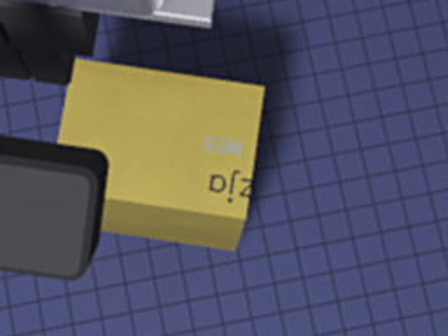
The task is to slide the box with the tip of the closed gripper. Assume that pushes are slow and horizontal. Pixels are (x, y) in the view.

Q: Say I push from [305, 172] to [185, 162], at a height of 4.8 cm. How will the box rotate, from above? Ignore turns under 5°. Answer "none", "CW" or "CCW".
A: none
